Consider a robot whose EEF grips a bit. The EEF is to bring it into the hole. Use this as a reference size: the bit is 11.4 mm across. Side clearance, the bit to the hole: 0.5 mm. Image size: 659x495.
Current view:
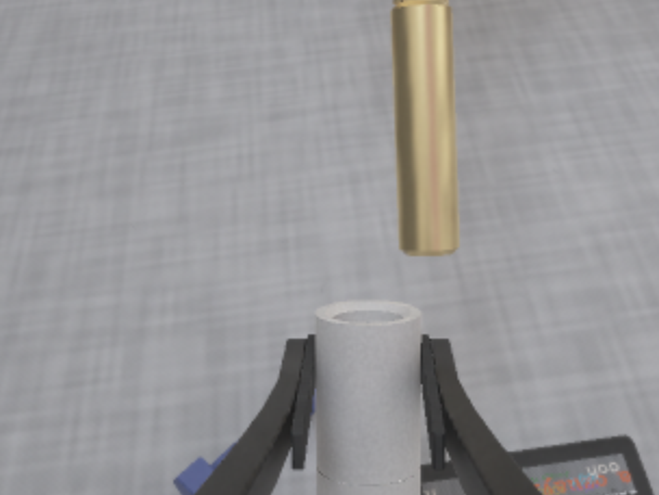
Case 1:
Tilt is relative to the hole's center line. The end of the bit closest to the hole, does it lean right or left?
It leans right.
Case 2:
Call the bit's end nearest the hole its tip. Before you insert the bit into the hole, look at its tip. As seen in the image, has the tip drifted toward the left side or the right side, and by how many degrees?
The right side, 2.2 degrees
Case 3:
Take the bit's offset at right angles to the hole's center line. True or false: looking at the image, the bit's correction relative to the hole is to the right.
False
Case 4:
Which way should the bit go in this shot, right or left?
It should go left.
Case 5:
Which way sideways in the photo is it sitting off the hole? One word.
right
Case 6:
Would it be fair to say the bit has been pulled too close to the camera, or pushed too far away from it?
pushed
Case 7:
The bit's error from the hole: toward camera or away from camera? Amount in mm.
Away from camera, 14.9 mm.
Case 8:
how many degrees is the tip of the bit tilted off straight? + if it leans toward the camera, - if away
+2.9°
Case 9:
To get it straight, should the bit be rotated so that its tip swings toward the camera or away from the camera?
Away from the camera
